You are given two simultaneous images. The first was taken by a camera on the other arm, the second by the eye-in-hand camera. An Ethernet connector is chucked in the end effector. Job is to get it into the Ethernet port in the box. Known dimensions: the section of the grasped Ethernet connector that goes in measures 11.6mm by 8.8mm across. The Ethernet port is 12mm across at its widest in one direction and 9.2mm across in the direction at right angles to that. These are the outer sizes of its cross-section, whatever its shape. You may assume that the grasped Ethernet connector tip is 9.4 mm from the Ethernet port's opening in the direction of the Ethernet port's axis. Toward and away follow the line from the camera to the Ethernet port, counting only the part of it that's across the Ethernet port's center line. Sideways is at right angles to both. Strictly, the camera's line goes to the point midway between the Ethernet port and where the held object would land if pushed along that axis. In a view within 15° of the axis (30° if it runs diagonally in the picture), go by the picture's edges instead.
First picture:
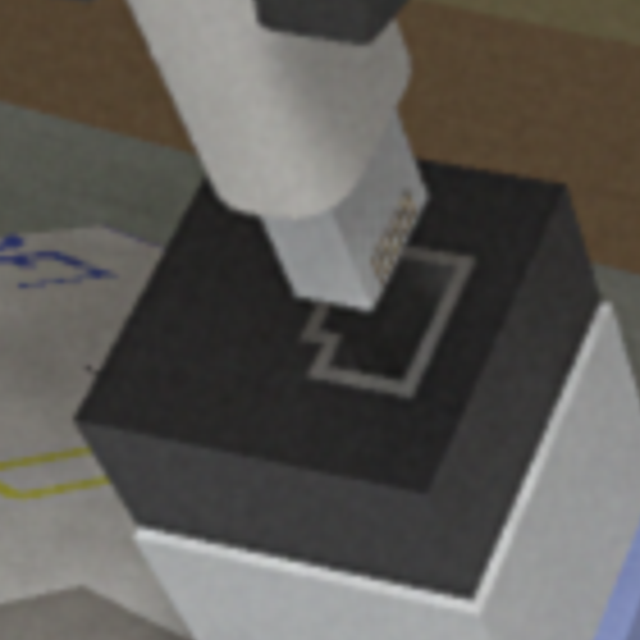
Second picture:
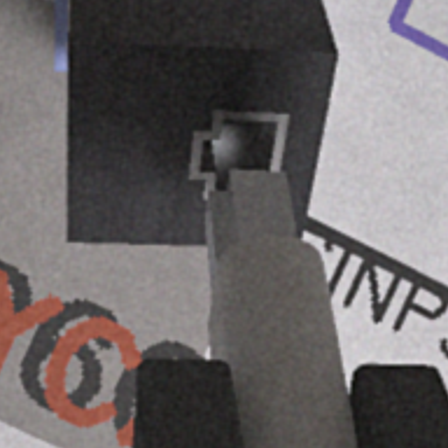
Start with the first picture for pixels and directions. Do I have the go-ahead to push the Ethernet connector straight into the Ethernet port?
Yes. It's lined up and straight, so slide it straight in.
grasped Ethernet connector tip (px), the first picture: (363, 247)
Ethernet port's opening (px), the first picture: (392, 317)
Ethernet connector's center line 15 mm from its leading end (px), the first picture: (314, 125)
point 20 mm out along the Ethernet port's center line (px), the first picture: (330, 163)
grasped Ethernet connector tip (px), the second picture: (251, 206)
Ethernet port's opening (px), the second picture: (245, 157)
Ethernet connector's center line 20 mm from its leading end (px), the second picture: (268, 327)
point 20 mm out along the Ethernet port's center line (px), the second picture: (260, 267)
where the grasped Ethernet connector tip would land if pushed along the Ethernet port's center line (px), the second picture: (244, 158)
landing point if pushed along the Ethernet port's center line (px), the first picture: (391, 317)
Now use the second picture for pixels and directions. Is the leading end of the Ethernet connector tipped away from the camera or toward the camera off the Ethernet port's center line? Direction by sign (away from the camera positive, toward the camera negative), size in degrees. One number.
0
